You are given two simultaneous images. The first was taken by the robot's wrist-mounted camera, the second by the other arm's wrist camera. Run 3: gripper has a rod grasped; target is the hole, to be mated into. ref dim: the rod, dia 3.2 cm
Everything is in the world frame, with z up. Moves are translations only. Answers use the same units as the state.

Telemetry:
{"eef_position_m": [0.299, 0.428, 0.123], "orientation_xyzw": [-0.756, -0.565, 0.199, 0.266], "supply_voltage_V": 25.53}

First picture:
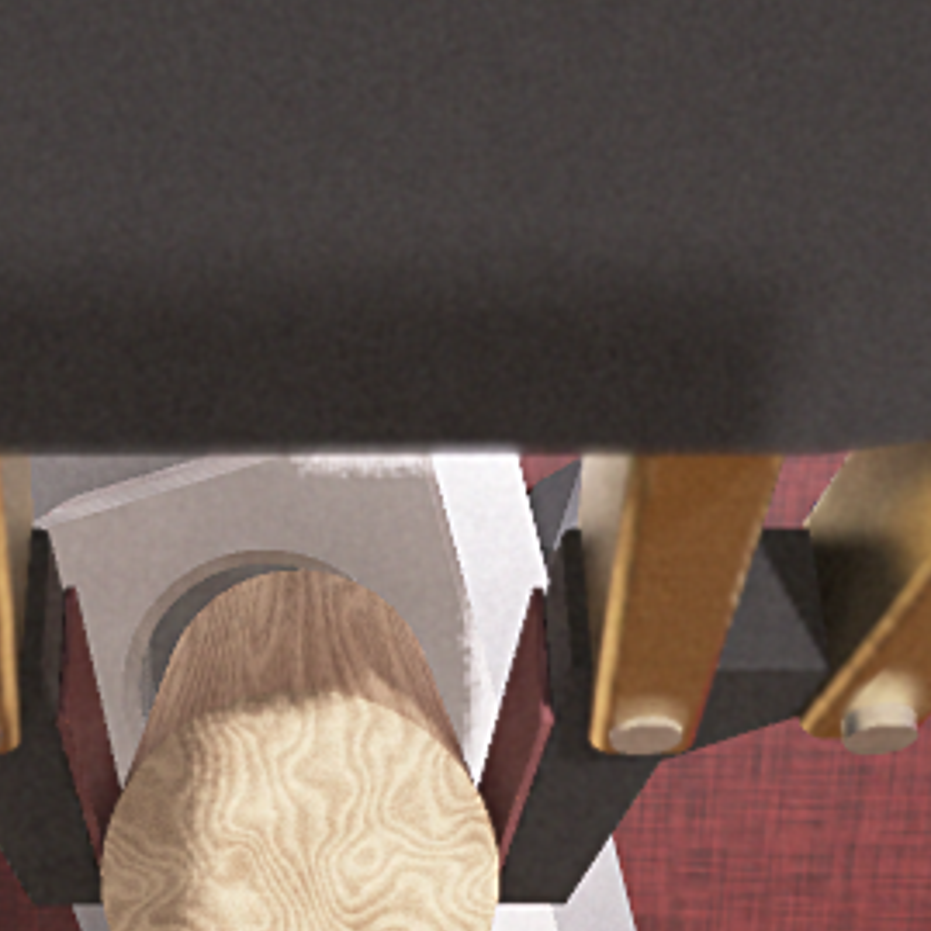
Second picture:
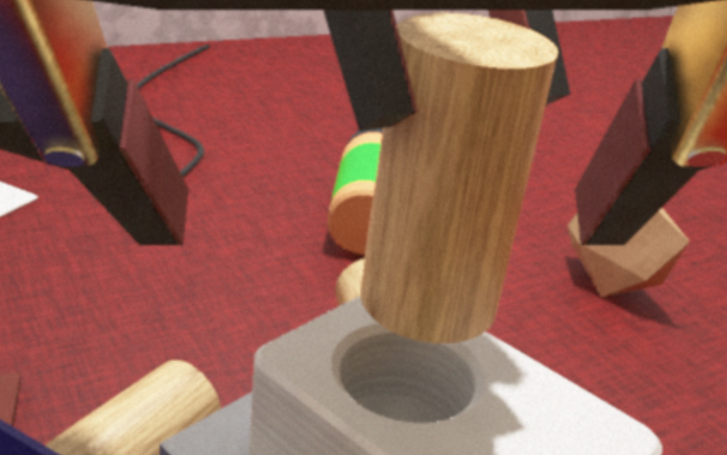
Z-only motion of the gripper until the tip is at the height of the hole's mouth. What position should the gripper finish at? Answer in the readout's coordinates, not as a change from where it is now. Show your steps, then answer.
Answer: Now at [0.299, 0.428, 0.123]
Move by [0.000, 0.000, -0.017]
x: 0.299 + 0.000 = 0.299
y: 0.428 + 0.000 = 0.428
z: 0.123 - 0.017 = 0.106
=> [0.299, 0.428, 0.106]
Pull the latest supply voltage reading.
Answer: 25.53 V
